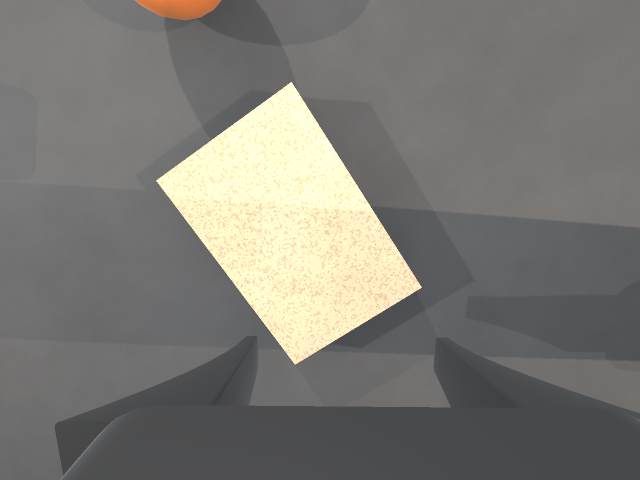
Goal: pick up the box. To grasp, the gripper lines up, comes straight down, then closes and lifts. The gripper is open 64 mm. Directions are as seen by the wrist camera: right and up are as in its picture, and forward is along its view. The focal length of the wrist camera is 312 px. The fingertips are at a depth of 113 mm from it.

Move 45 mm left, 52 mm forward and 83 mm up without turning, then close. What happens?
A finger hits the box on the way in.
